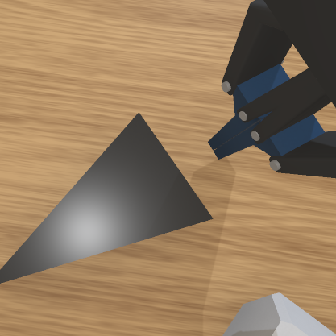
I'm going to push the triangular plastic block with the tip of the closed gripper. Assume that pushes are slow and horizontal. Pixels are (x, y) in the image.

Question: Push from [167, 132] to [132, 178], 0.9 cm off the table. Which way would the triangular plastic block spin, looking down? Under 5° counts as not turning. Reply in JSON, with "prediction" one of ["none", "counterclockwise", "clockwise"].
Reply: {"prediction": "none"}

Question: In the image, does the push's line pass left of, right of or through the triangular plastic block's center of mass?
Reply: Through it

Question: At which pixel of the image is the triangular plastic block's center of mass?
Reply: [111, 207]

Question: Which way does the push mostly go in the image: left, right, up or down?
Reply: down
